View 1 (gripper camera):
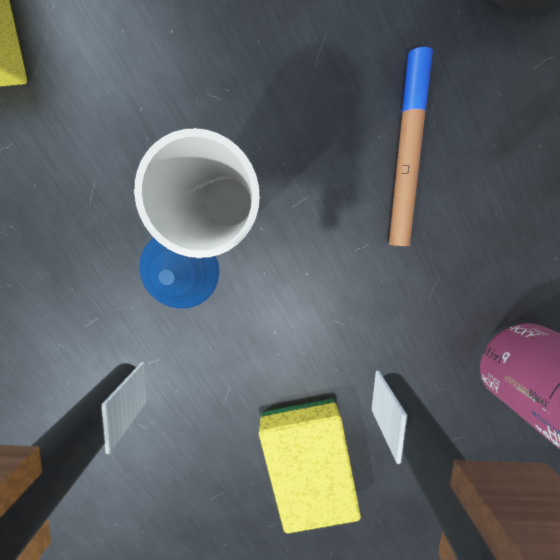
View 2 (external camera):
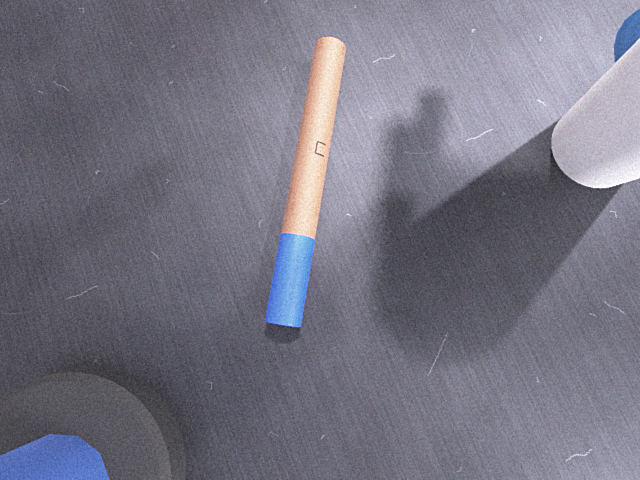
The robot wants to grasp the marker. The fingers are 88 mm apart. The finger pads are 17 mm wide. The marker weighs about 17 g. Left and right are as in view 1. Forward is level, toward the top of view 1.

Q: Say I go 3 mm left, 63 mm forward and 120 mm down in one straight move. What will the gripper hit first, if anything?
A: The cup
